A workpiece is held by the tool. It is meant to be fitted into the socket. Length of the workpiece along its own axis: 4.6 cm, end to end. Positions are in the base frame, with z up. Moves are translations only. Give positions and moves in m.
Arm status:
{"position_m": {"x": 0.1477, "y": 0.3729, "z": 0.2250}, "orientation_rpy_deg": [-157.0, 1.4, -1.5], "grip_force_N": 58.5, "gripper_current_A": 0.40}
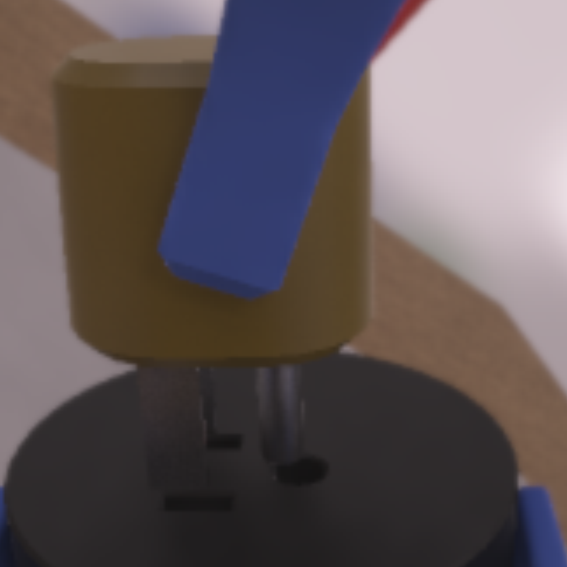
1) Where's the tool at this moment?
{"x": 0.1477, "y": 0.3729, "z": 0.2250}
